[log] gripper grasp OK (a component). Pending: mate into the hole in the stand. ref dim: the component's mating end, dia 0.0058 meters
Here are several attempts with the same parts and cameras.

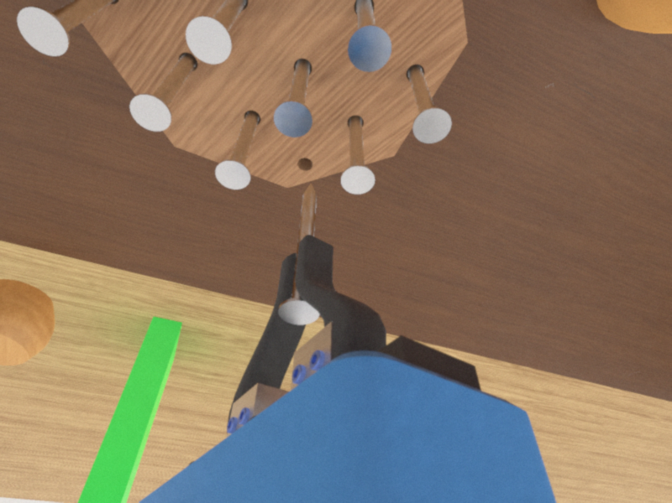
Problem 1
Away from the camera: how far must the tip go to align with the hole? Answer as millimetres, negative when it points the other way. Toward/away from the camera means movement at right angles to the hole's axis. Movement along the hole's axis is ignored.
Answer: 8.3
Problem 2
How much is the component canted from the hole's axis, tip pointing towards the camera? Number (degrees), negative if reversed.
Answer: 0

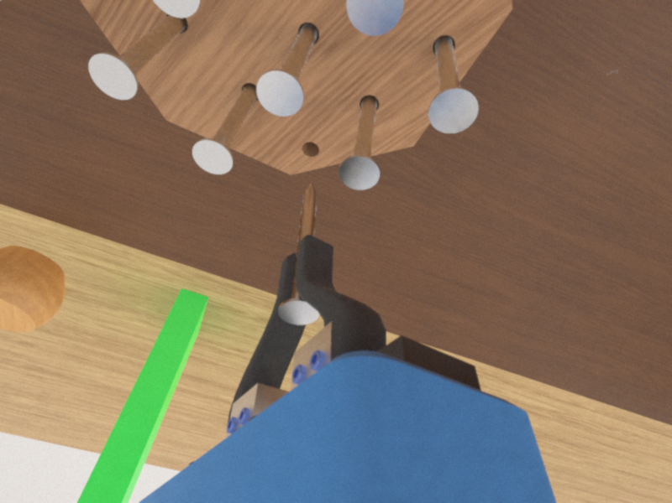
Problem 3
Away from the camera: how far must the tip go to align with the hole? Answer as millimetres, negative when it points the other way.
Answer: -9.3
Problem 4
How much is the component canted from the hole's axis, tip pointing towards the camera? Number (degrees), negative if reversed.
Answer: -4

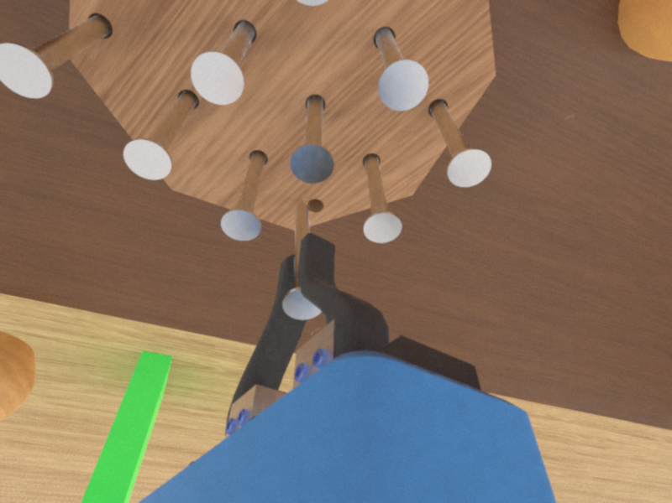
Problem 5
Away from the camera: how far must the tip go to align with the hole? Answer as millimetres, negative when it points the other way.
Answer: 2.6
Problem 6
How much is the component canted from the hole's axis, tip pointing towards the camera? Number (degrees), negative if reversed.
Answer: -7

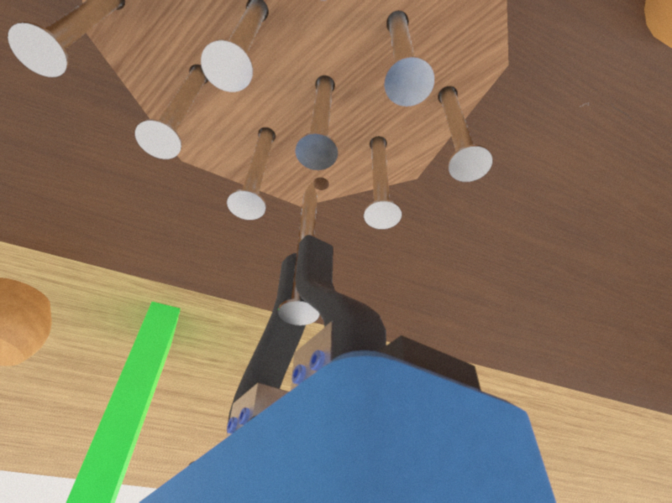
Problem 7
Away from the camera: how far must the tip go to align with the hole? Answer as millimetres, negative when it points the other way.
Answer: 6.9
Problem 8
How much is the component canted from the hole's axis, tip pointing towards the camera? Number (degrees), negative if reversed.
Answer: -2

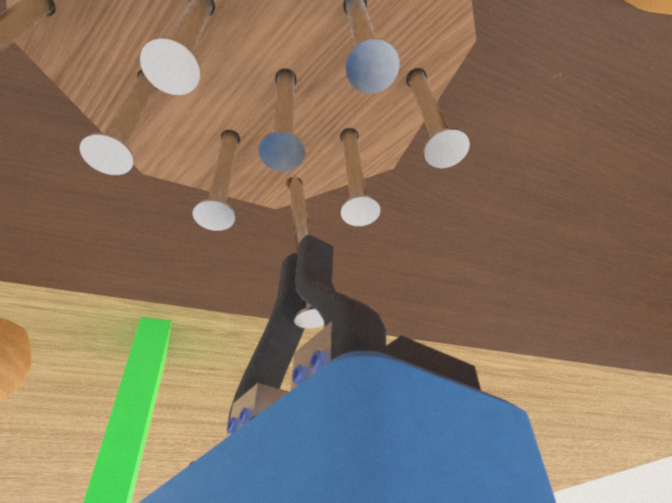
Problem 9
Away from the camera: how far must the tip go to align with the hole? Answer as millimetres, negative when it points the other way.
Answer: 7.0
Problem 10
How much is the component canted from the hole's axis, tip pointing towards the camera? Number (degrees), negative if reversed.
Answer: 4

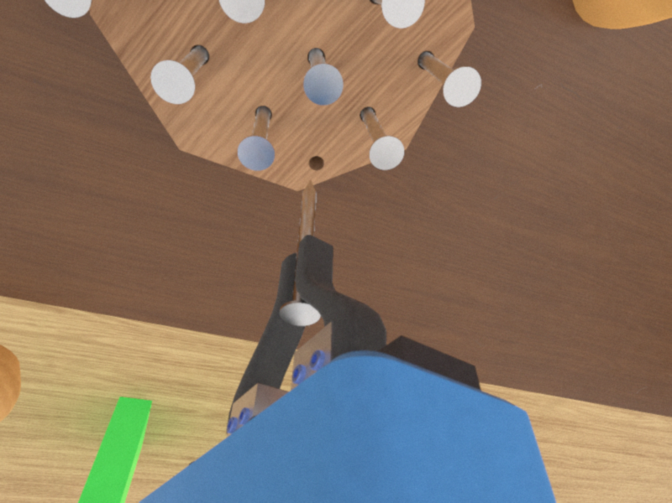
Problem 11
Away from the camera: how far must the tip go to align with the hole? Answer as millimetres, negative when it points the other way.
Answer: 2.5
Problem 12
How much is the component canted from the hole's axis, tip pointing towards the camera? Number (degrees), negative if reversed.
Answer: 11
